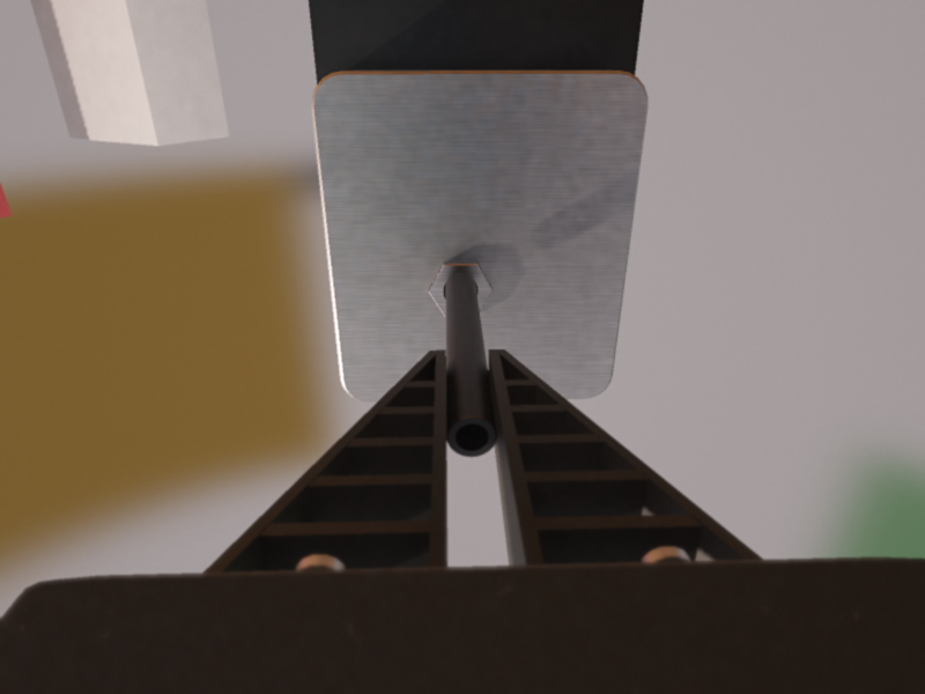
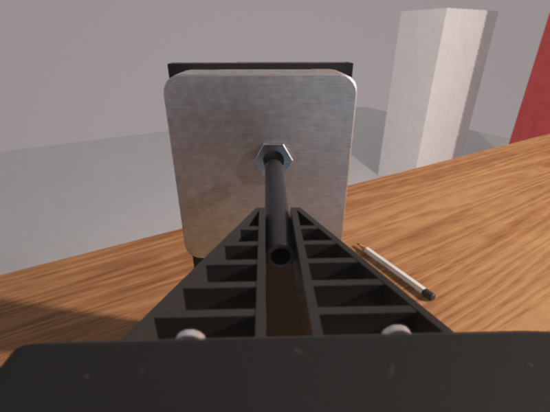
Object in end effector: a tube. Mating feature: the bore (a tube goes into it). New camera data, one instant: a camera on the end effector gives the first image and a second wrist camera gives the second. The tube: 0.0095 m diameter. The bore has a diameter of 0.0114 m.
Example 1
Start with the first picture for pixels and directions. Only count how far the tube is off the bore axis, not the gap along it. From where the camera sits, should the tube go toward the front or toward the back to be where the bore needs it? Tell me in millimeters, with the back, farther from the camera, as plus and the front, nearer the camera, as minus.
+3 mm
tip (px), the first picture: [460, 286]
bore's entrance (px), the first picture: [460, 291]
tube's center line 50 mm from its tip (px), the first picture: [466, 360]
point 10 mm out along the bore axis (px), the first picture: [461, 303]
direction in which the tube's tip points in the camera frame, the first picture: [-0.03, -0.44, 0.90]
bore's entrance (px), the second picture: [273, 160]
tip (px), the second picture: [273, 167]
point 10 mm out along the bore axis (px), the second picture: [274, 167]
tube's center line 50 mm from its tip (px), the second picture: [277, 211]
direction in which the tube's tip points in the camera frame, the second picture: [-0.03, -0.44, 0.90]
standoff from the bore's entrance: 3 mm
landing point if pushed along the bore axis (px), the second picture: [273, 165]
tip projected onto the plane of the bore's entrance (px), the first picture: [460, 283]
